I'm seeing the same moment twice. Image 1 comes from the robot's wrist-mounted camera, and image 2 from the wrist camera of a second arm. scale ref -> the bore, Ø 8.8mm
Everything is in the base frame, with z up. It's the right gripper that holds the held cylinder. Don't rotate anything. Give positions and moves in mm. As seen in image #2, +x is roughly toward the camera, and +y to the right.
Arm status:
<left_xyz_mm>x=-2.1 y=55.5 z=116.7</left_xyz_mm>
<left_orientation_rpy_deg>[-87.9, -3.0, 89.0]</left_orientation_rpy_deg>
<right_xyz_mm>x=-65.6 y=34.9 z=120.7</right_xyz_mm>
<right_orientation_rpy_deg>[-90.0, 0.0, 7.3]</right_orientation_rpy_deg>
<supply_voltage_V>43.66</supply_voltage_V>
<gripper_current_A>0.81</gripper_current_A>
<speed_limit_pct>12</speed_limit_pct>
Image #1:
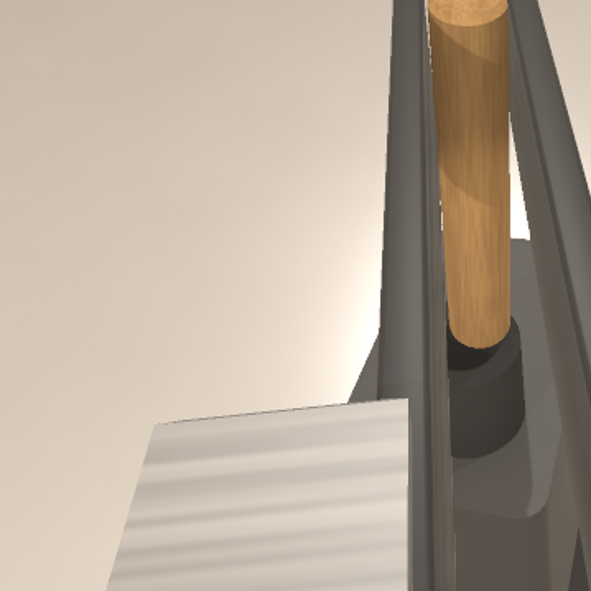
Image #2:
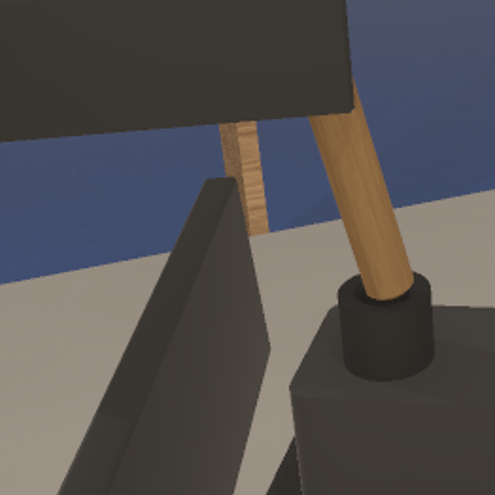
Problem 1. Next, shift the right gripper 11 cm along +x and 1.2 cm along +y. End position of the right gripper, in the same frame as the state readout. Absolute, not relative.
x=44.4 y=46.9 z=120.7
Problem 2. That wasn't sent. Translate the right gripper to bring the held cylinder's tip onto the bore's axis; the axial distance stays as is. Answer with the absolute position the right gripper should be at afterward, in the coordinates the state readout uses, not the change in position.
x=-68.1 y=33.5 z=120.7
